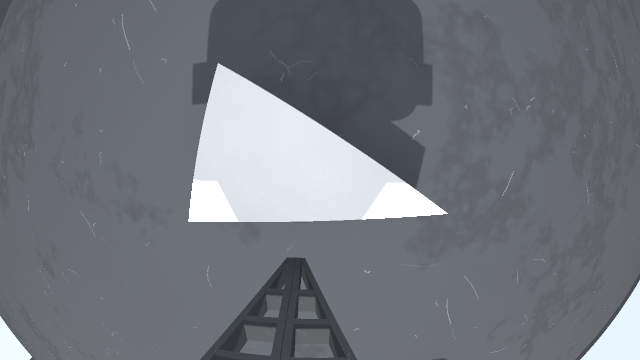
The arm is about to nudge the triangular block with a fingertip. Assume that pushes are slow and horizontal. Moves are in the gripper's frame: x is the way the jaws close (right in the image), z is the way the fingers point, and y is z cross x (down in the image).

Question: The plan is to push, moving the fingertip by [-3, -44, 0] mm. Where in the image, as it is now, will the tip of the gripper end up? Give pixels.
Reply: [288, 177]

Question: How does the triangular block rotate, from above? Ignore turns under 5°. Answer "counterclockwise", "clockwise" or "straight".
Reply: straight
